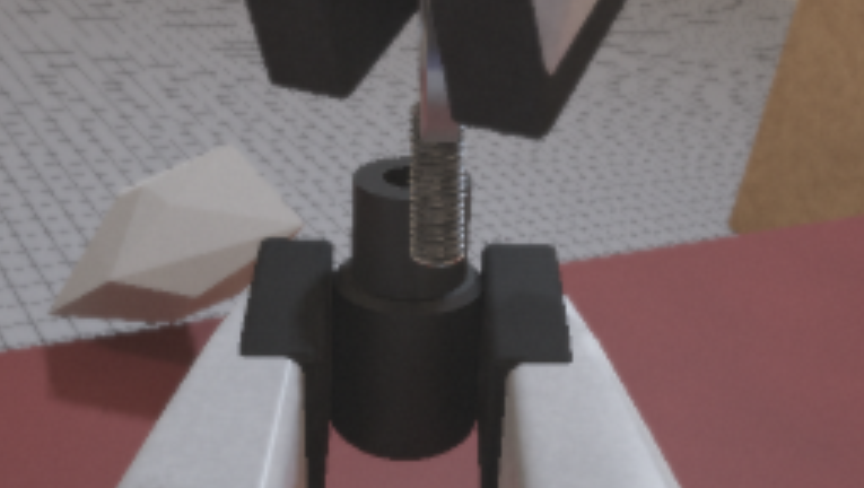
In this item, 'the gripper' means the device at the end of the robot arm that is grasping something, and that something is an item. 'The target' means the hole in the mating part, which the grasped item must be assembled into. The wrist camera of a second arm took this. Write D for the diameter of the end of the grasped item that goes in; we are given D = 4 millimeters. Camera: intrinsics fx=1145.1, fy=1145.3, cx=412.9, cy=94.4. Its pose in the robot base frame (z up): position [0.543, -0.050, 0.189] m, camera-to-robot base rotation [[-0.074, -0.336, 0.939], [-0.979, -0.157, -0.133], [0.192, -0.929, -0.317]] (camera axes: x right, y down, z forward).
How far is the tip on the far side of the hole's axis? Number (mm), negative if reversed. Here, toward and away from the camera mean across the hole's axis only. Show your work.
Tip at (437, 255), hole at (412, 177)
Gap along the axis ≈ 0.2 mm
Pushed straight in, it lands at (436, 258)
Its miss has a component of 79.7 px closer to the camera
Scale that way ≈ 5.03 px/mm
Offset = 79.7 / 5.03 = 15.8 mm
So: -15.8

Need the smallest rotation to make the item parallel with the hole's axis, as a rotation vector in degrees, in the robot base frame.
[2, -2, 0]

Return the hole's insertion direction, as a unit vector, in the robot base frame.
[-0.04, -0.15, -0.99]

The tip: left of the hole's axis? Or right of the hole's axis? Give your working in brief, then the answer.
Tip at (437, 255), hole at (412, 177)
Gap along the axis ≈ 0.2 mm
Pushed straight in, it lands at (436, 258)
Its miss has a component of 27.7 px right
Scale that way ≈ 12.74 px/mm
Offset = 27.7 / 12.74 = 2.2 mm
So: right

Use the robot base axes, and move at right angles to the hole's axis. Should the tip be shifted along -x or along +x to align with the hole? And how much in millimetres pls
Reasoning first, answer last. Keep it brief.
Move right ≈ -2.2 mm, along [-0.10, -0.98, 0.15]
Move farther from the camera ≈ 15.9 mm, along [0.99, -0.11, -0.02]
x: -2.2 × -0.1 + 15.9 × 0.99 = 16.0 mm
So: 16.0 mm +x

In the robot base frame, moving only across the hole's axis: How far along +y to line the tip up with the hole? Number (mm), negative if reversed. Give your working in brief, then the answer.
Move right ≈ -2.2 mm, along [-0.10, -0.98, 0.15]
Move farther from the camera ≈ 15.9 mm, along [0.99, -0.11, -0.02]
y: -2.2 × -0.98 + 15.9 × -0.11 = 0.4 mm
So: +0.4

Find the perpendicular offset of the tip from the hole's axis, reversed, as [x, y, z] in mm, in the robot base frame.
[16.0, 0.4, -0.7]

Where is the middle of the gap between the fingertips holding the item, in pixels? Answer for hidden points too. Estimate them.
(450, 41)

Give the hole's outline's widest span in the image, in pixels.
60

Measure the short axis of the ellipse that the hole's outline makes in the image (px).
22

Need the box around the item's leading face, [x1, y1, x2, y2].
[409, 244, 464, 267]

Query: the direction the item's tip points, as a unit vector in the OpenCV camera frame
[0.00, 0.96, 0.27]

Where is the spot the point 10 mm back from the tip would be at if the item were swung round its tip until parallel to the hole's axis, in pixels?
(443, 123)

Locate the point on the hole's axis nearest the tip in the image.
(412, 174)
